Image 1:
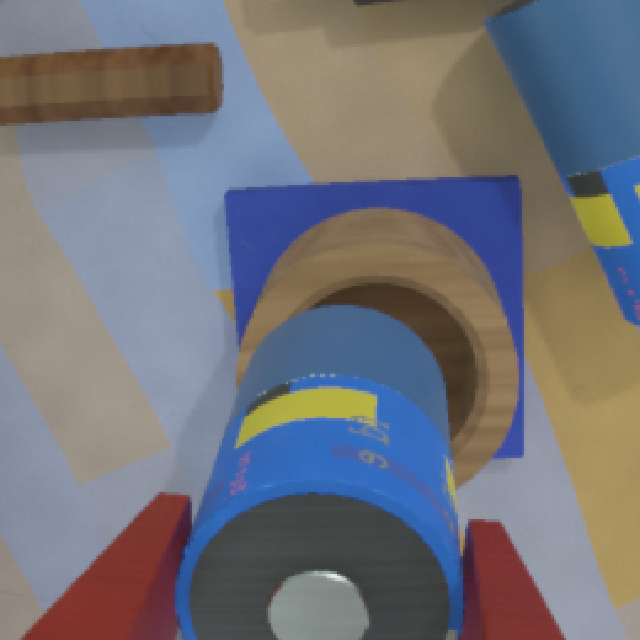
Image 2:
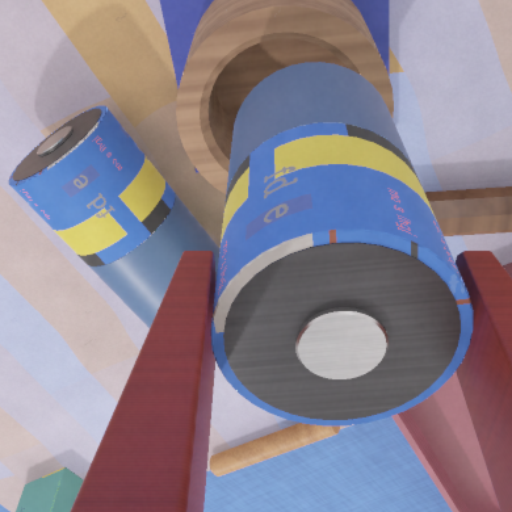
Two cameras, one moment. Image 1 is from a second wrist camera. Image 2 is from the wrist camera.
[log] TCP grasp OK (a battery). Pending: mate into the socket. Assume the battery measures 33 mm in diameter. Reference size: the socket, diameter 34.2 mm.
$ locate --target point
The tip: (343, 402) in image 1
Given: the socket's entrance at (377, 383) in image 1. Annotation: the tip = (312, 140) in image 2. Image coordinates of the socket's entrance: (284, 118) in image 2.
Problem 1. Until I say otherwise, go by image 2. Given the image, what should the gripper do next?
Swing the battery's back end 2° further from the camera, pivoting on its tip. Move the battery 5.4 mm to the left and 0.8 mm nearer to the camera. Then slide it straight in.
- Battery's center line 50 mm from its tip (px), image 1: (324, 561)
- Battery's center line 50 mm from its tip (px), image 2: (333, 287)
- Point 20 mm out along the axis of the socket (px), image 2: (287, 161)
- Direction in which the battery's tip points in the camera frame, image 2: [0.01, -0.56, 0.83]
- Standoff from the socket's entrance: 10.7 mm
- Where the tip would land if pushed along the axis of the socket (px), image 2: (309, 118)
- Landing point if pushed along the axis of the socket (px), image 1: (345, 380)
